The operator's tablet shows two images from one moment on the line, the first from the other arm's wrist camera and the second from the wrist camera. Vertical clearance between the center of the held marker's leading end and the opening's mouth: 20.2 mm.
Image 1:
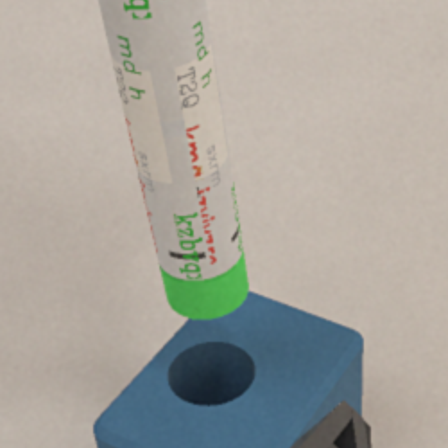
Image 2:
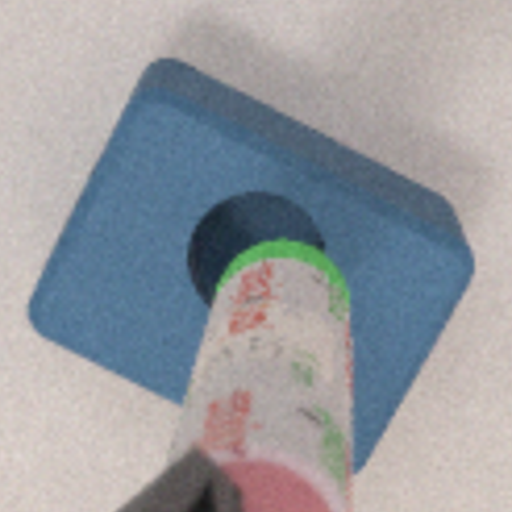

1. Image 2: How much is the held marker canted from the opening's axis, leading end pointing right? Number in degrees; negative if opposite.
2

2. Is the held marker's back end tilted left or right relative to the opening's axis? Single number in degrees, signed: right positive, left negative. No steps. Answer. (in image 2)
-2

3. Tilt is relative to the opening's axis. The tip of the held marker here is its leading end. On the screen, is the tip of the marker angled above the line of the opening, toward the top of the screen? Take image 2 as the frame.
No

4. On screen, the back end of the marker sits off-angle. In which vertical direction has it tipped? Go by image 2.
Up

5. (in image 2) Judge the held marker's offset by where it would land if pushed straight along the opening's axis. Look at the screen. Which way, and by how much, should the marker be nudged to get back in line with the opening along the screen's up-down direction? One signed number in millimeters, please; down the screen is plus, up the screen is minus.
-0.6 mm
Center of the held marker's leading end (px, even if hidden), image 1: [208, 293]
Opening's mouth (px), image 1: [211, 372]
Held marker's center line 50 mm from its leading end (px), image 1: [169, 87]
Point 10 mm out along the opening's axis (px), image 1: [207, 340]
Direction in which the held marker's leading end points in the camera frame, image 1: [0.06, 0.72, 0.70]
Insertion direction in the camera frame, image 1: [0.01, 0.74, 0.67]
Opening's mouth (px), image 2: [256, 259]
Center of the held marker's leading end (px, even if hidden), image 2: [283, 304]
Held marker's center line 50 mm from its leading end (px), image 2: [267, 416]
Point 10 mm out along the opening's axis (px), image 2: [256, 278]
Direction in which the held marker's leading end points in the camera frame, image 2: [0.10, -0.18, 0.98]
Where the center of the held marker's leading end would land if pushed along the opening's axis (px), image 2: [281, 264]
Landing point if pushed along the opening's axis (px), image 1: [216, 361]
